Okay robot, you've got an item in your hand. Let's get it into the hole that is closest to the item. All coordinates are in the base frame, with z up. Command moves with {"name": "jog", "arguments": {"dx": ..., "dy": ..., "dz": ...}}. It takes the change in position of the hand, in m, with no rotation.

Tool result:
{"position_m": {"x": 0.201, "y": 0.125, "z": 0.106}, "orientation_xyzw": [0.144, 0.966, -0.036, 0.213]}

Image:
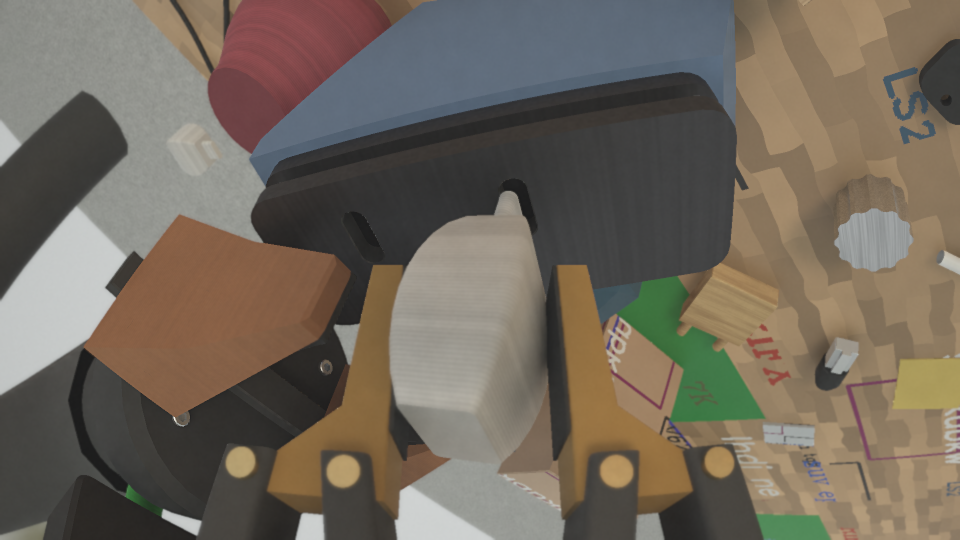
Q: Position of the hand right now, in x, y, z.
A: {"x": 0.201, "y": 0.125, "z": 0.106}
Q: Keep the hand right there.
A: {"name": "jog", "arguments": {"dx": 0.000, "dy": 0.000, "dz": 0.000}}
